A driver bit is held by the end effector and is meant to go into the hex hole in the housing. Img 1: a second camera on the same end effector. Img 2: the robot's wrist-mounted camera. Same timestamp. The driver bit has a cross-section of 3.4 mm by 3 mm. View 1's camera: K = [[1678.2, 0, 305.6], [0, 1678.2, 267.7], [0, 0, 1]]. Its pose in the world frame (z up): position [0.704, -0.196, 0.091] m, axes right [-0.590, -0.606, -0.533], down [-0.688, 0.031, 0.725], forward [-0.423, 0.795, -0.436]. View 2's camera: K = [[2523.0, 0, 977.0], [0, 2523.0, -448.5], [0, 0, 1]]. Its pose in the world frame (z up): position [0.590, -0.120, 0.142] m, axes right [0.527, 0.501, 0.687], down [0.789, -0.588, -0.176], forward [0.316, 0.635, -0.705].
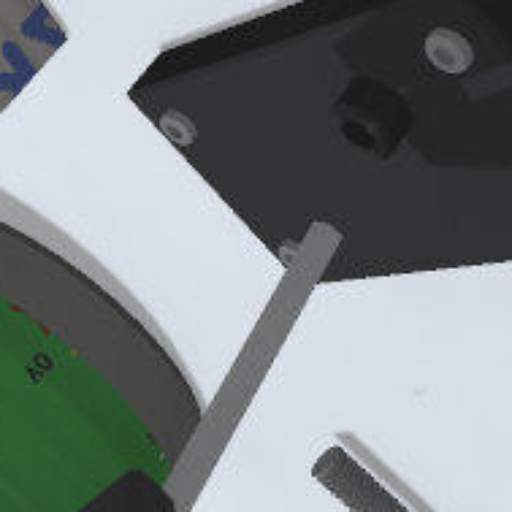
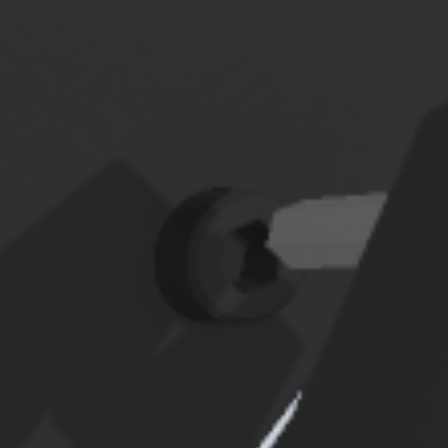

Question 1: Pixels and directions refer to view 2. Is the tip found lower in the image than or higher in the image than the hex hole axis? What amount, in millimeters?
Higher, 1.2 mm
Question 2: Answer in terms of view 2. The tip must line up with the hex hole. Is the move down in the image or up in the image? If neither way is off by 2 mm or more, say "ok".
ok
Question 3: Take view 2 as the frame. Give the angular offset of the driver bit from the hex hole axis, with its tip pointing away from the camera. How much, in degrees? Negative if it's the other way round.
6.1
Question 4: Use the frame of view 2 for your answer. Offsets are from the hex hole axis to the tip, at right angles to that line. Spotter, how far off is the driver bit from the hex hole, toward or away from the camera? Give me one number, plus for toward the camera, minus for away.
+2.8 mm
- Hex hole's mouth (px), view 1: (357, 135)
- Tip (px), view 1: (327, 230)
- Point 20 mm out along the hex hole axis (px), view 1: (239, 292)
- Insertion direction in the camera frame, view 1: [0.53, -0.73, 0.44]
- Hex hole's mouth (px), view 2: (252, 256)
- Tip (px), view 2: (296, 234)
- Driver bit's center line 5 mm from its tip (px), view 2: (336, 231)
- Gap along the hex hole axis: 9.7 mm
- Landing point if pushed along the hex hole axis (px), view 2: (206, 231)
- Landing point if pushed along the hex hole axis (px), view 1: (381, 157)
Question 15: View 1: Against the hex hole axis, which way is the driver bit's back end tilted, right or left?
Right
